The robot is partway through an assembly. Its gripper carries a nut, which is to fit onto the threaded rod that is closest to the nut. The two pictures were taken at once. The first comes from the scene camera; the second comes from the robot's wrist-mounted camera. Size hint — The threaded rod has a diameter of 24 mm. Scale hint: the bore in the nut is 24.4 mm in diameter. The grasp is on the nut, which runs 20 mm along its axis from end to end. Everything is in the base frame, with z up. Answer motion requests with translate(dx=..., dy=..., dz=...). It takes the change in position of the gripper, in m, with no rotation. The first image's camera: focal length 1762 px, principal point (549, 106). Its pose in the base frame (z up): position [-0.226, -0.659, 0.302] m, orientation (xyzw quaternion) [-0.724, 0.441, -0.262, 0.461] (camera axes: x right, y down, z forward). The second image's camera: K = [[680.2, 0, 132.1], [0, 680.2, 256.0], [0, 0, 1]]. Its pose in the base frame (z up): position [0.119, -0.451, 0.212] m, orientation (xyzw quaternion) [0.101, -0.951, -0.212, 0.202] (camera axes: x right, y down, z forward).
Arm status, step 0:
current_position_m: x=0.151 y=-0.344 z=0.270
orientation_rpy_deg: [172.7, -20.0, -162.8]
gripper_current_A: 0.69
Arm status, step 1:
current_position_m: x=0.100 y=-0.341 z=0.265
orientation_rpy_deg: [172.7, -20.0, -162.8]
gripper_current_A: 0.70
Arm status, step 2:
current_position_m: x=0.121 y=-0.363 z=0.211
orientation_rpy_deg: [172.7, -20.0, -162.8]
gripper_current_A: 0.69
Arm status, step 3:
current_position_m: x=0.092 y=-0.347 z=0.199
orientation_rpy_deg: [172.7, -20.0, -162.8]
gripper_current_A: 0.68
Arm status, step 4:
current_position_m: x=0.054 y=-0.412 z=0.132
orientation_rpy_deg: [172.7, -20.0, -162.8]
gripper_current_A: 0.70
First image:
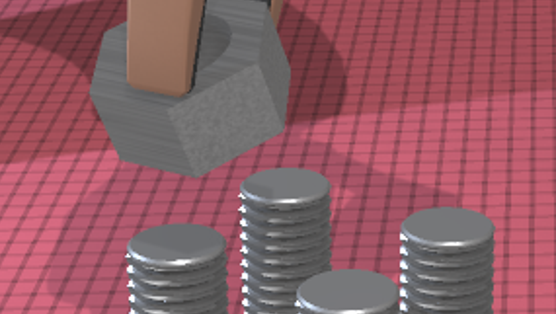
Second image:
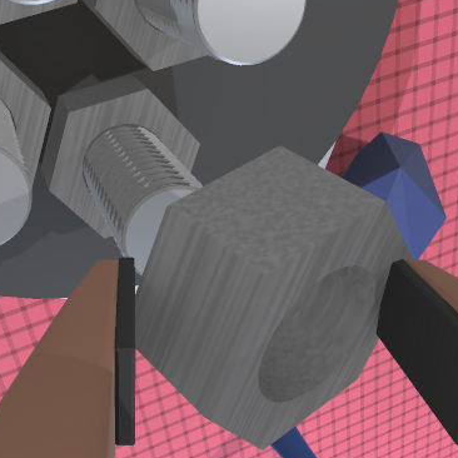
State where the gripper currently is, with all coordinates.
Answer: x=0.054 y=-0.412 z=0.132
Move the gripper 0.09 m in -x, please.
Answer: translate(dx=-0.090, dy=0.000, dz=0.000)
